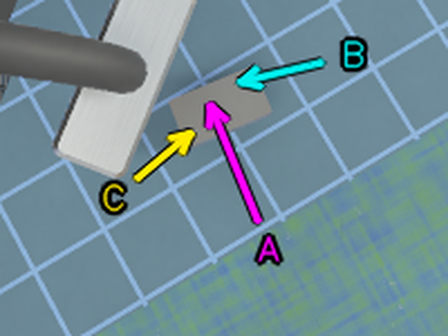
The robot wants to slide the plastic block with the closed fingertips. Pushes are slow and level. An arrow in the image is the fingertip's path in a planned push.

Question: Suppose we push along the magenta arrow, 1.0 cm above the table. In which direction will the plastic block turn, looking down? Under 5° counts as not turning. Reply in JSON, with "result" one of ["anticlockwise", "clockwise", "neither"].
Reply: {"result": "clockwise"}
